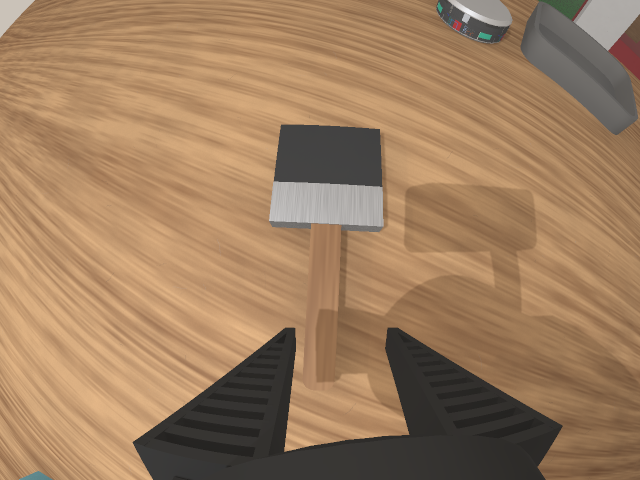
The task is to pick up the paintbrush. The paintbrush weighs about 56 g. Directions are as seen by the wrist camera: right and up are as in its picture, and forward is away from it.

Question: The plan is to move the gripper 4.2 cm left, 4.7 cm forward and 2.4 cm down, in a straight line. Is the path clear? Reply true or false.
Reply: false

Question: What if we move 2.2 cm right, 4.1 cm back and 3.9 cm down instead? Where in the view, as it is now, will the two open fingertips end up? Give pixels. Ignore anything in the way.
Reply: (349, 465) and (452, 453)

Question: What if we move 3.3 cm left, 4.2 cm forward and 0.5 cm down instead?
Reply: (246, 322) and (314, 324)

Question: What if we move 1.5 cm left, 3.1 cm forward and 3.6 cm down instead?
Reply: (276, 377) and (346, 379)

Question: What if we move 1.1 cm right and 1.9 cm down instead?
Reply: (320, 377) and (406, 374)

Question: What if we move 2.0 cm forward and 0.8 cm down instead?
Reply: (299, 340) and (377, 340)

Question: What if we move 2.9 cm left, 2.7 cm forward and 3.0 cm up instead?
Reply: (245, 266) and (322, 268)

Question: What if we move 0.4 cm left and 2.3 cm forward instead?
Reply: (292, 324) and (369, 324)
